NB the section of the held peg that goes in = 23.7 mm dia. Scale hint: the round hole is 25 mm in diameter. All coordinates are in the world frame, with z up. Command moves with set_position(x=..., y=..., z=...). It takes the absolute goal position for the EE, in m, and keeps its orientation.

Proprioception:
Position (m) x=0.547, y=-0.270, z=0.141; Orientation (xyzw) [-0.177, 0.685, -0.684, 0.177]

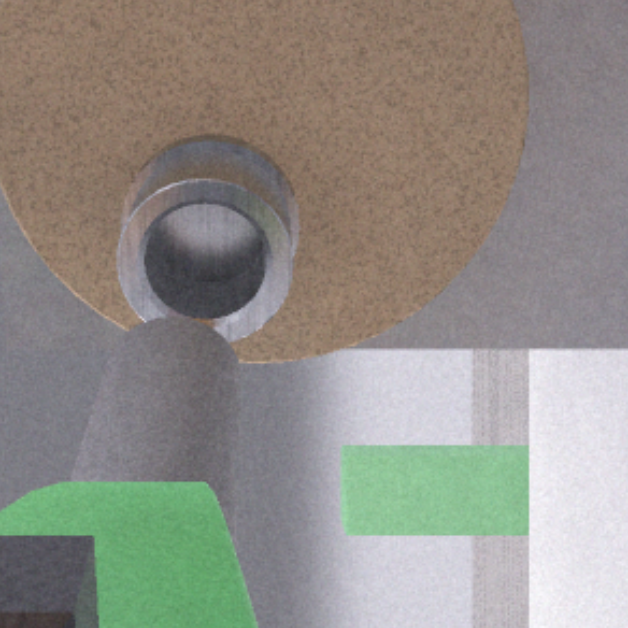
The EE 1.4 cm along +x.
set_position(x=0.561, y=-0.270, z=0.141)

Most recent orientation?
[-0.177, 0.685, -0.684, 0.177]
